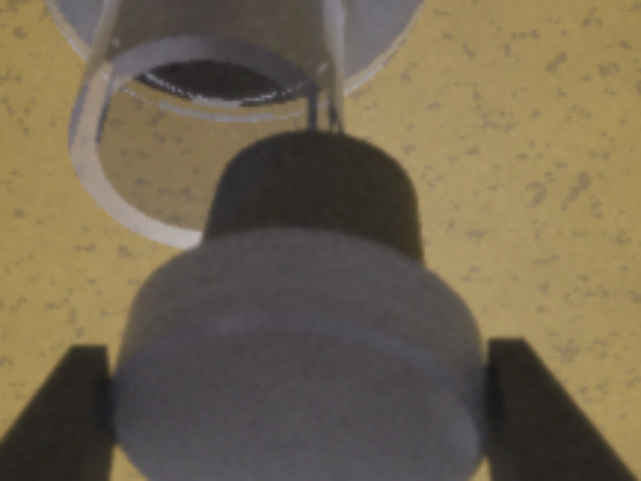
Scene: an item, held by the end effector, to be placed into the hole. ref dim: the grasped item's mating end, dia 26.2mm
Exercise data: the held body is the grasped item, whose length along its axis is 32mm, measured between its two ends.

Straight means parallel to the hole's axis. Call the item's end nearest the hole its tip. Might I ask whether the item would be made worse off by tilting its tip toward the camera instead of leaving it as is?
Yes

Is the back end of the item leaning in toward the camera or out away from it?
away

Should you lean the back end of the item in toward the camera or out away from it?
toward

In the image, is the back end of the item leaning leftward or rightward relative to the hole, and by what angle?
Leftward, 3°

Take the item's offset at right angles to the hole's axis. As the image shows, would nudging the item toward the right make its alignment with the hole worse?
Yes

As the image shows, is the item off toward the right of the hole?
Yes

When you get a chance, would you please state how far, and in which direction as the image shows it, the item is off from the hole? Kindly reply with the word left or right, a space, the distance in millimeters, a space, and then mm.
right 13.5 mm

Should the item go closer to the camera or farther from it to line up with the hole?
Closer

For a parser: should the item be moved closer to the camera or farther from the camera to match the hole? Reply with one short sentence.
It should be moved closer to the camera.

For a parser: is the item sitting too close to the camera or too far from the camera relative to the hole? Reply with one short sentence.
It is too far from the camera.
